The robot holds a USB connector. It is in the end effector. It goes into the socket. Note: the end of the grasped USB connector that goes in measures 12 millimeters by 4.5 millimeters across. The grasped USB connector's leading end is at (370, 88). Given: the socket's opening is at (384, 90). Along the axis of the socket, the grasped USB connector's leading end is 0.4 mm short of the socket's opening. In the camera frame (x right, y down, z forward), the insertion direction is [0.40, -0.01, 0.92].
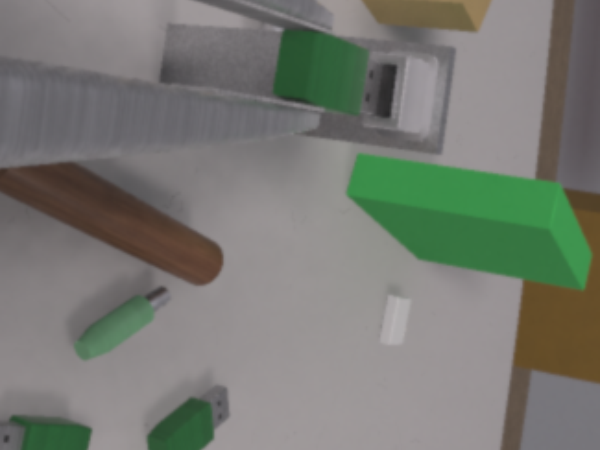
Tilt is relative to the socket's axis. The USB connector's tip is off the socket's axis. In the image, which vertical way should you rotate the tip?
Up
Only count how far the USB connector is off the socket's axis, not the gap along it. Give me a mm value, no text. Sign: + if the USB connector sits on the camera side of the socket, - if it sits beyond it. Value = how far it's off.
-3.3
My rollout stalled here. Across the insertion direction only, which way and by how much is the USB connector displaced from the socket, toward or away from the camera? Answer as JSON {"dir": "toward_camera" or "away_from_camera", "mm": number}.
{"dir": "away_from_camera", "mm": 3.3}
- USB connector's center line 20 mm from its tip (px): (332, 75)
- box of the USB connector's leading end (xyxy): [358, 61, 383, 115]
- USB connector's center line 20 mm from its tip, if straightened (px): (331, 79)
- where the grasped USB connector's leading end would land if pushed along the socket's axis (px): (371, 88)
